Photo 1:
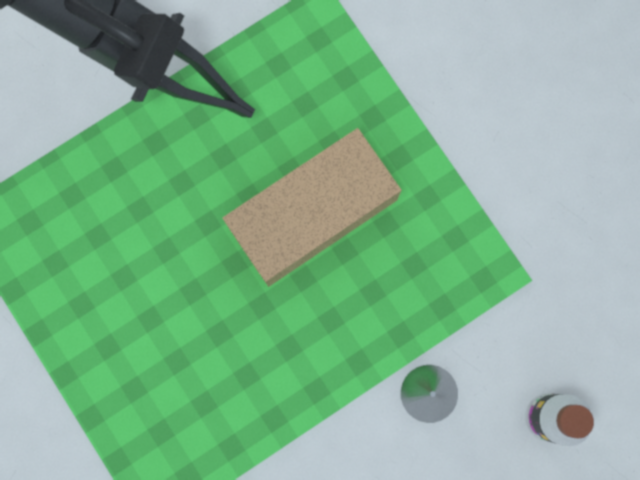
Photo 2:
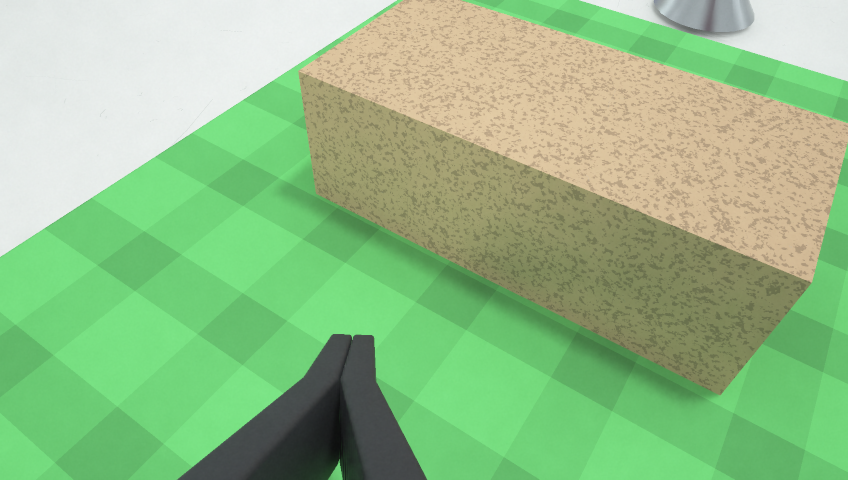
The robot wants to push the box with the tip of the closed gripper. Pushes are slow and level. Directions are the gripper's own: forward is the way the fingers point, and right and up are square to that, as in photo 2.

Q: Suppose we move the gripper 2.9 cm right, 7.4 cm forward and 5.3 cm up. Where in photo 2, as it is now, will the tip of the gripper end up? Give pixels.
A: (471, 120)

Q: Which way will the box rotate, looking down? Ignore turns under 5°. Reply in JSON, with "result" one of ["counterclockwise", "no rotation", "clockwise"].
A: {"result": "clockwise"}
